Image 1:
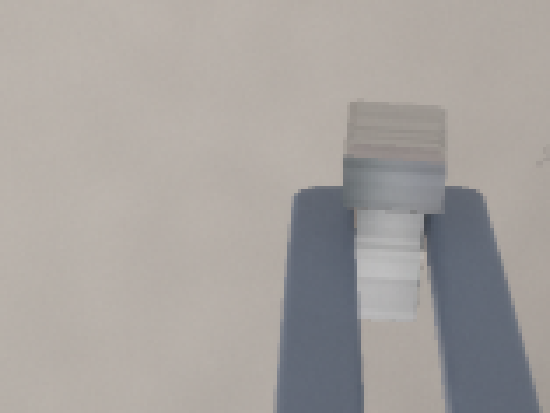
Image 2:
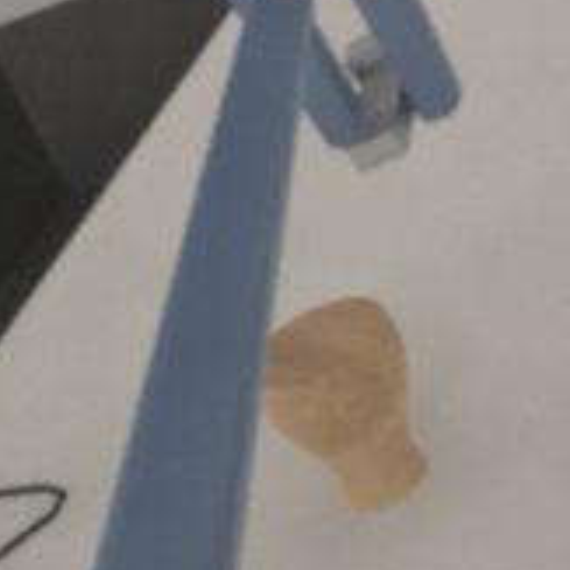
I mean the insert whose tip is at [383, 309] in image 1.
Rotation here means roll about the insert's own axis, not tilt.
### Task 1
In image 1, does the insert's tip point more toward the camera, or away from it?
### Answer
away

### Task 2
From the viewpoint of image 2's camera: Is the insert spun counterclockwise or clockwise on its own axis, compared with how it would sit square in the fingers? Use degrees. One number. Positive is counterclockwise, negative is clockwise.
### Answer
4.8
